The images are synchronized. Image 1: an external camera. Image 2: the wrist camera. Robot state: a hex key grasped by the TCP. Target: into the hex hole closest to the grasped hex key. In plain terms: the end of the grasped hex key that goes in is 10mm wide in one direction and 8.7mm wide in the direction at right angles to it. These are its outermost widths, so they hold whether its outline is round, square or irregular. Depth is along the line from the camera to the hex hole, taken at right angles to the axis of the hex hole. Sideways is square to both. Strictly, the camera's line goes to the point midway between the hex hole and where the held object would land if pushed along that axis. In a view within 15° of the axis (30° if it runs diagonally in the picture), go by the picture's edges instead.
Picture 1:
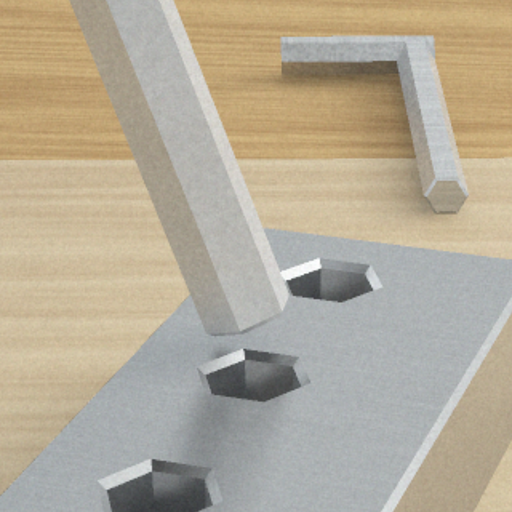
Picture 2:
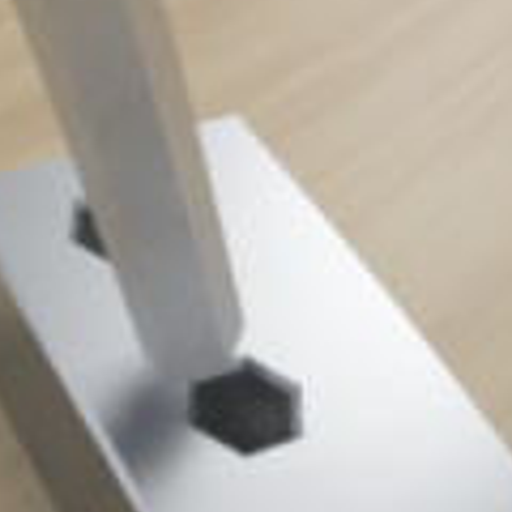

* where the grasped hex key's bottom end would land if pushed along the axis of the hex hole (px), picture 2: [189, 364]
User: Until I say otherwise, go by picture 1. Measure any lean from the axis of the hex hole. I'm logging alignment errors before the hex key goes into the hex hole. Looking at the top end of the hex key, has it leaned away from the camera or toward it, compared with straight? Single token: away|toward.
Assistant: away
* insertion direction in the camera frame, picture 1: [-0.03, 0.89, 0.45]
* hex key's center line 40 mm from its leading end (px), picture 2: [99, 34]
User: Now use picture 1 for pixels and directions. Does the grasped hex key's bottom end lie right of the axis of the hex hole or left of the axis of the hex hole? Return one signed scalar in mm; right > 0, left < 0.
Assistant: -0.2
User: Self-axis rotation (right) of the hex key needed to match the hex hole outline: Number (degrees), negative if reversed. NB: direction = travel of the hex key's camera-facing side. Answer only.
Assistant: 18
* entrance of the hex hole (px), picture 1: [253, 374]
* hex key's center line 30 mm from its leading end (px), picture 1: [144, 57]
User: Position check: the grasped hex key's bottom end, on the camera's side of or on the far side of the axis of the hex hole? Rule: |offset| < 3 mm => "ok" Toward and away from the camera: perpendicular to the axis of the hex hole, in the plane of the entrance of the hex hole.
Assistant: far side
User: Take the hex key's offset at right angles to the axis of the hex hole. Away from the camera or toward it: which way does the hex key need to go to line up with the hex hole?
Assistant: toward
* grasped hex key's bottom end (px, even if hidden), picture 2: [194, 341]
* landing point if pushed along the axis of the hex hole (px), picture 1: [250, 346]
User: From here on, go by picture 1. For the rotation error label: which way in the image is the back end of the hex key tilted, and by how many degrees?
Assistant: Left, 19°
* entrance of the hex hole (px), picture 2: [245, 404]
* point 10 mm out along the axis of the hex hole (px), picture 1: [251, 287]
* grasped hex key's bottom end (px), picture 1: [250, 319]
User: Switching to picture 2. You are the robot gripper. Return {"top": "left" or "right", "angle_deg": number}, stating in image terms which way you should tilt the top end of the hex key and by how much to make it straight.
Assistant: {"top": "right", "angle_deg": 16}
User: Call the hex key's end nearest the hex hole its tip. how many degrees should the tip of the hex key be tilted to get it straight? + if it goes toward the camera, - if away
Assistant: +14°
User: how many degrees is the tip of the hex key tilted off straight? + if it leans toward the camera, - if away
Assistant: -14°
